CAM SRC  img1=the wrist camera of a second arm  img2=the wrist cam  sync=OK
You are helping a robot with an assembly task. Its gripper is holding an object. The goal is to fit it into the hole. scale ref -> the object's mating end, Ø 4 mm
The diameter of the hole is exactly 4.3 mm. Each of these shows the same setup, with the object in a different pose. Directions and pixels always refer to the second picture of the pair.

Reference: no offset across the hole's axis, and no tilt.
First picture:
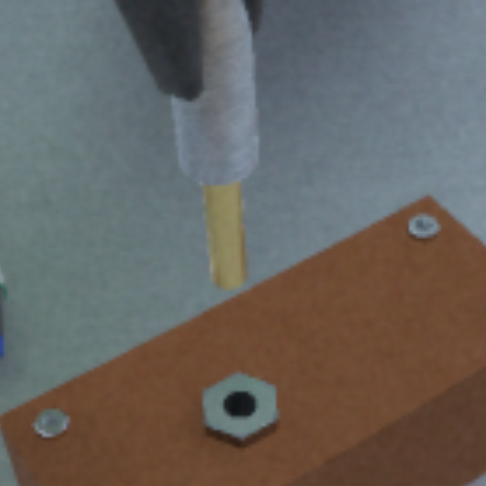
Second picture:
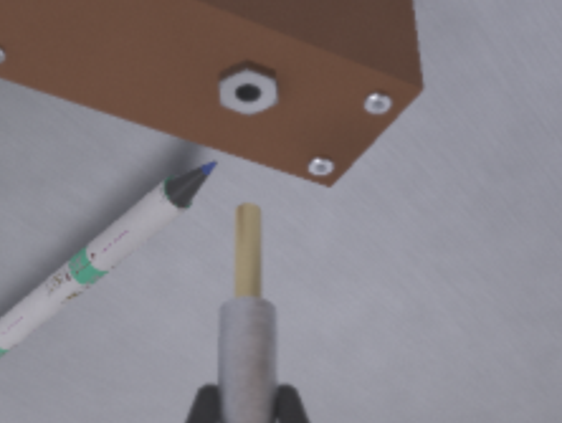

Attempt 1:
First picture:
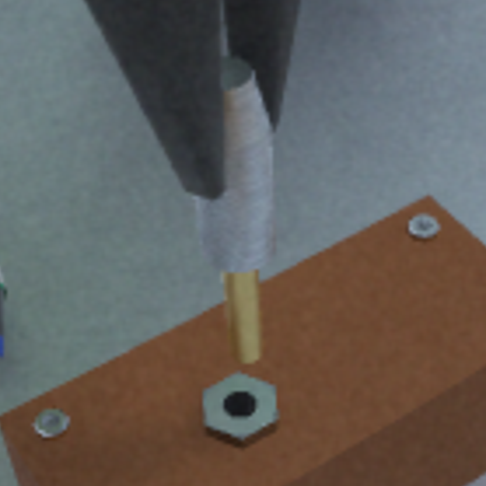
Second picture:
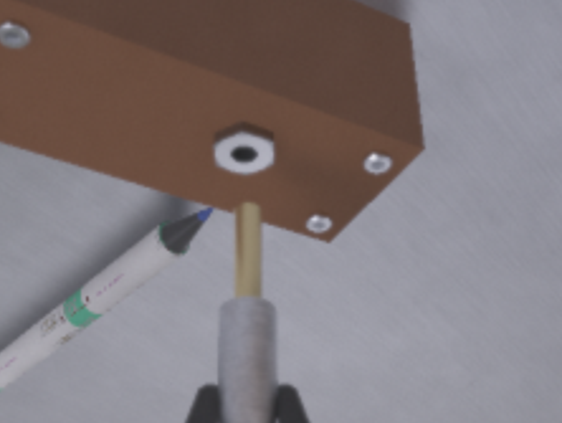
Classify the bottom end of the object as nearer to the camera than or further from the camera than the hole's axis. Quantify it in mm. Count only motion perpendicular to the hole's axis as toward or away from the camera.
1.9 mm nearer
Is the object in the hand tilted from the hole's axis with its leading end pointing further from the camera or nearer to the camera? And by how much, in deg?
0°
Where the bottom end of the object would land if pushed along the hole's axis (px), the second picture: (248, 146)
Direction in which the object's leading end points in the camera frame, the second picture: [-0.01, -0.85, 0.53]
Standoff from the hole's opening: 11.9 mm

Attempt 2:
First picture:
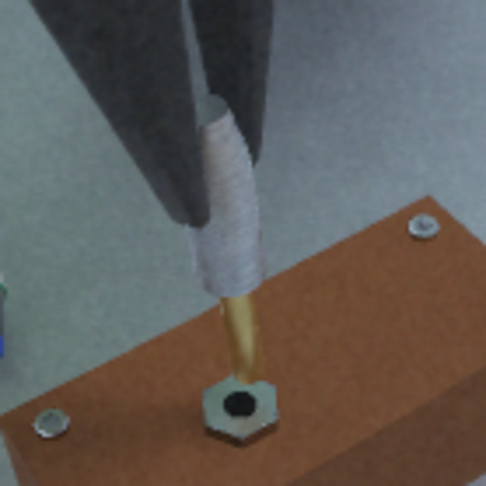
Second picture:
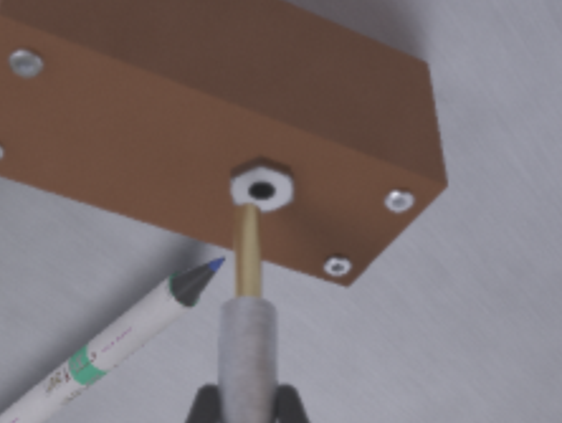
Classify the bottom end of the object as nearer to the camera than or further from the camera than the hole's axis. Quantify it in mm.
0.3 mm nearer
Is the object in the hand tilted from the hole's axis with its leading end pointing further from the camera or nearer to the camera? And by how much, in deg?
5° nearer
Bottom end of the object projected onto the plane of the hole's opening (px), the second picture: (247, 189)
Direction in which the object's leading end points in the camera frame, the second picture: [-0.01, -0.85, 0.53]
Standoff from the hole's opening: 3.7 mm

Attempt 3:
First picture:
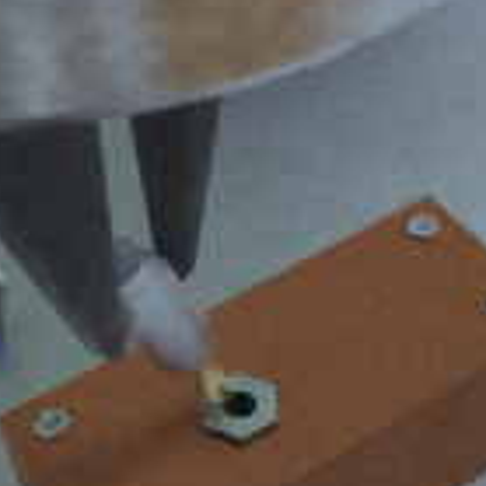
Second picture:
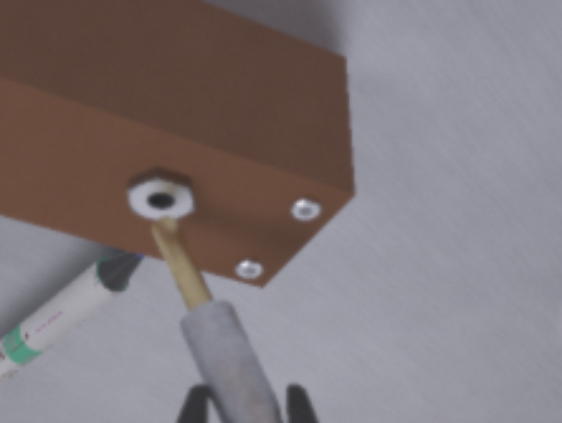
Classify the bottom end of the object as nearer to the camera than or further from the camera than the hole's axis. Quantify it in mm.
2.9 mm further
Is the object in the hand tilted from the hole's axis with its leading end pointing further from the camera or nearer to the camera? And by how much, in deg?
3° further
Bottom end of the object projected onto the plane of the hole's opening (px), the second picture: (163, 212)
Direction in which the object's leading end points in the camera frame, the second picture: [-0.39, -0.77, 0.50]
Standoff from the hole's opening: 1.7 mm

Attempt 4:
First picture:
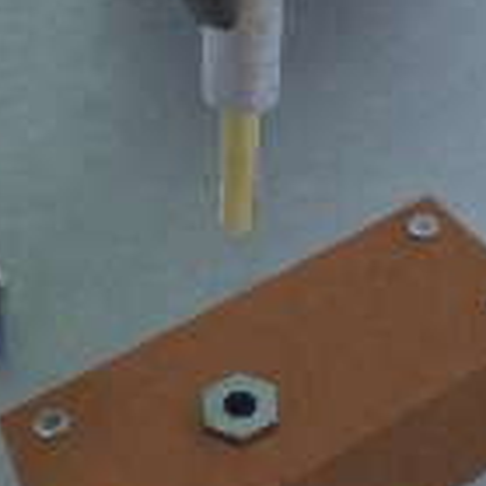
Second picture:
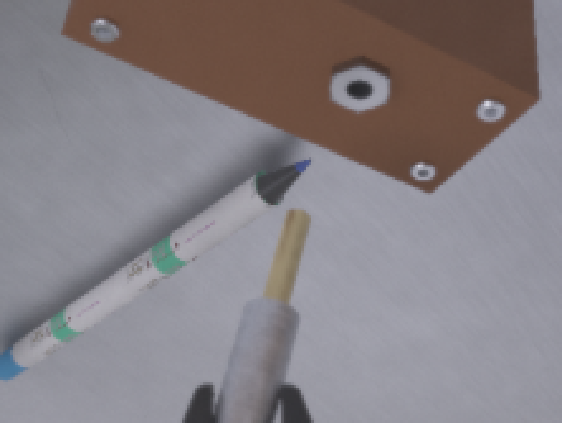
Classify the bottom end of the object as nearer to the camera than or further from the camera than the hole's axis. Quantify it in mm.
3.2 mm further
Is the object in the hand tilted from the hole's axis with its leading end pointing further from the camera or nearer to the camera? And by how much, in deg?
1° further
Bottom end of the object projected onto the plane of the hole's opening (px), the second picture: (309, 100)
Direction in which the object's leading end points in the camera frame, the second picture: [0.23, -0.81, 0.53]
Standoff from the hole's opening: 22.9 mm

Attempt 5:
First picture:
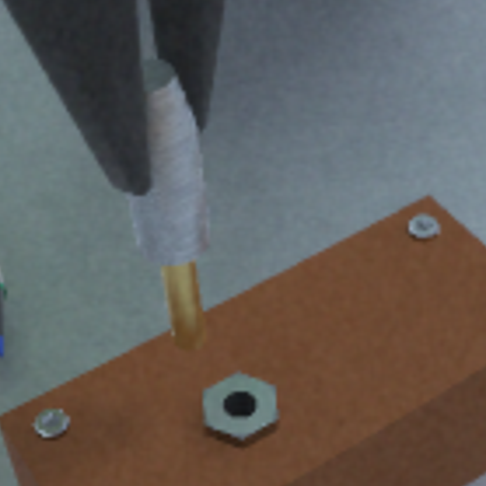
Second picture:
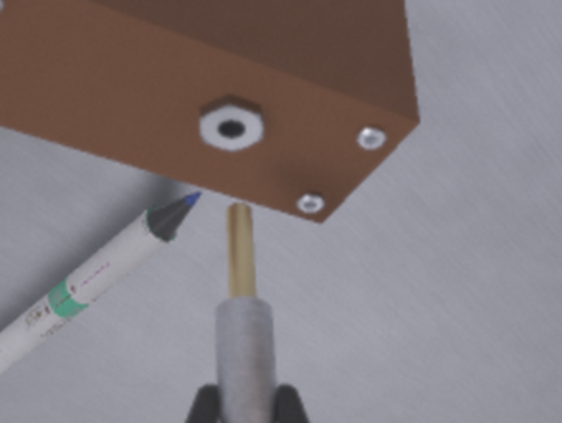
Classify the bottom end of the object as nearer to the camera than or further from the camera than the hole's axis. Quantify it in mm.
5.7 mm further
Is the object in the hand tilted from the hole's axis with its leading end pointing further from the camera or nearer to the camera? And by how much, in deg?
0°
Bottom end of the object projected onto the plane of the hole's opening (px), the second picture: (238, 153)
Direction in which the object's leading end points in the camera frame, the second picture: [-0.05, -0.84, 0.53]
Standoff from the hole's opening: 10.4 mm
